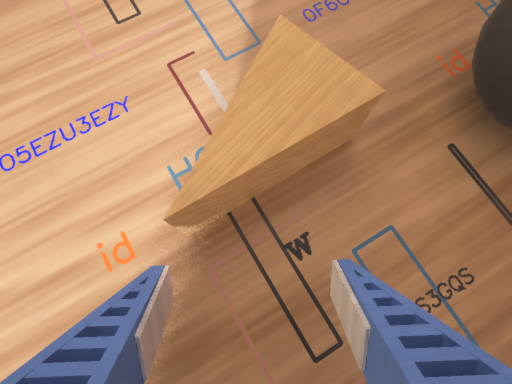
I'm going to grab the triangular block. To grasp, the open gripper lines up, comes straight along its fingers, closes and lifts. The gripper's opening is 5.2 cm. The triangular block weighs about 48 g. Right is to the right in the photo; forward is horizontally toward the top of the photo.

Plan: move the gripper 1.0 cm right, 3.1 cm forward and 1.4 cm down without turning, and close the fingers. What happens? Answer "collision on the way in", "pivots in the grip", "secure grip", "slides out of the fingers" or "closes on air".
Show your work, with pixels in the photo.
Open fingertips: [211, 200] and [342, 196]
Their height above the table: 1.4 cm
Way in: a finger hits the triangular block at [184, 208].
Answer: collision on the way in
